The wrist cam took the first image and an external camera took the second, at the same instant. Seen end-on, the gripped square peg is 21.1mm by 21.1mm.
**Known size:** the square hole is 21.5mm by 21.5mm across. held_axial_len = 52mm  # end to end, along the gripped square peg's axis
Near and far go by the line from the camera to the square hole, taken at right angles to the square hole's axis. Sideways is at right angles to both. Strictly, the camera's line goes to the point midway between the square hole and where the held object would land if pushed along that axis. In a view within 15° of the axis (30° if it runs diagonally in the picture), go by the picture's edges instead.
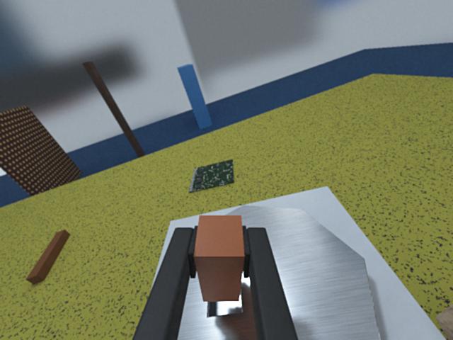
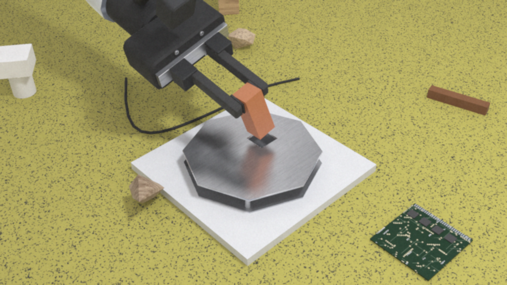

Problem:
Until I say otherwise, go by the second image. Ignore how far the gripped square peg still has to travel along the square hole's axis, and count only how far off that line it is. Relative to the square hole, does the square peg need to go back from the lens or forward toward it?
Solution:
Back from the lens, 2.2 mm.
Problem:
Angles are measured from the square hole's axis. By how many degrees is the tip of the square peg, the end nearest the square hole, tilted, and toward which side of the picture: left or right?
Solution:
15° to the right
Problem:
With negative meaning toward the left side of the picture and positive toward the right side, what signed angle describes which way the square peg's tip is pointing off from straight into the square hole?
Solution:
+15°
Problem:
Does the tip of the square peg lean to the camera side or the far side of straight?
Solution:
It leans to the far side, by 6°.
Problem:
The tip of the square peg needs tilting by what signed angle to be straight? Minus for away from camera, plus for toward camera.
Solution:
+6°
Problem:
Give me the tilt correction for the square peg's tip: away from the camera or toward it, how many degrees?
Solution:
Toward the camera, 6°
